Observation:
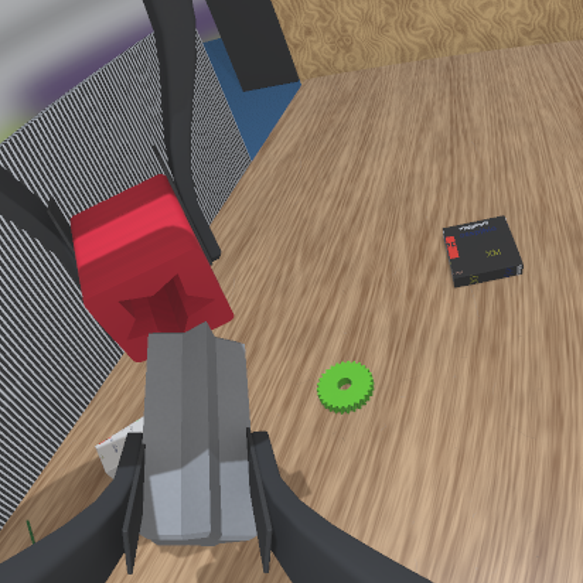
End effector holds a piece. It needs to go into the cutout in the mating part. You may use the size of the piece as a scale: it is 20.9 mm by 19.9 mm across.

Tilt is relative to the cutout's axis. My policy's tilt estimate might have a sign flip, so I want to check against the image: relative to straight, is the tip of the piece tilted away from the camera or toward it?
The tip is tilted toward the camera.

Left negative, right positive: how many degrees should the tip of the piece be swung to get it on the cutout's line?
-18.0°

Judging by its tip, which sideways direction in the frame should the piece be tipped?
Left

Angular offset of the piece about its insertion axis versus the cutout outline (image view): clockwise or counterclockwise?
counterclockwise

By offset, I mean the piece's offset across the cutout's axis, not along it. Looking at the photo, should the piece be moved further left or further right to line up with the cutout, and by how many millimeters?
Further left, 3.7 mm

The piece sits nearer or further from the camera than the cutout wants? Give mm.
Further, 3.5 mm.

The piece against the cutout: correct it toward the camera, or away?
toward the camera

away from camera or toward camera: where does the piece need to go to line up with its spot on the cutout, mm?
toward camera, 3.5 mm
